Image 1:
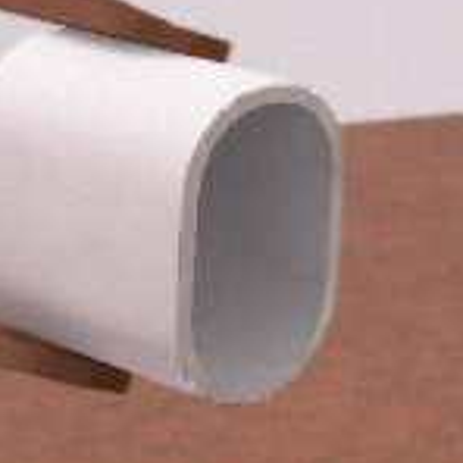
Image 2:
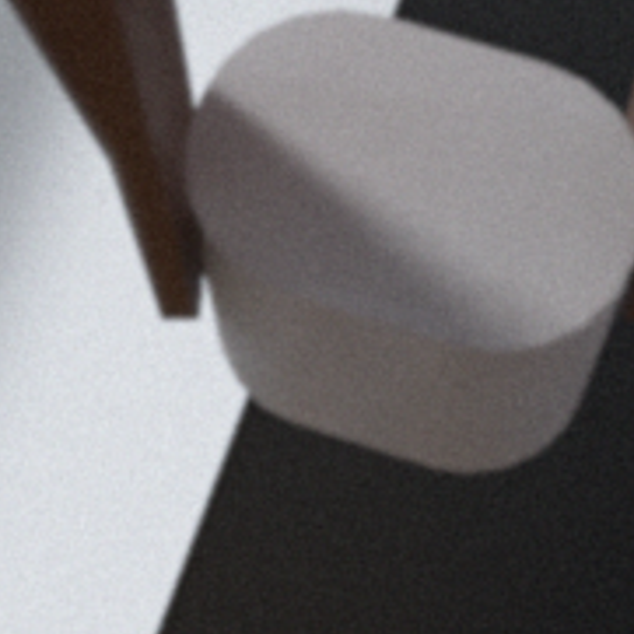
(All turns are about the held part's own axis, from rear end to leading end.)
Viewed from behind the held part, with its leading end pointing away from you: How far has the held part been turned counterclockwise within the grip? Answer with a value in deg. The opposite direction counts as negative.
-19
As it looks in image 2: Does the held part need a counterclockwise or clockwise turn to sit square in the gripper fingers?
Counterclockwise
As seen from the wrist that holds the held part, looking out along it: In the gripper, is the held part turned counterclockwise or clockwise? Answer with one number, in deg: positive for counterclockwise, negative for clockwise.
-19
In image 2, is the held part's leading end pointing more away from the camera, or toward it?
Away
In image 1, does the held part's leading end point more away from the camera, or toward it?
Toward
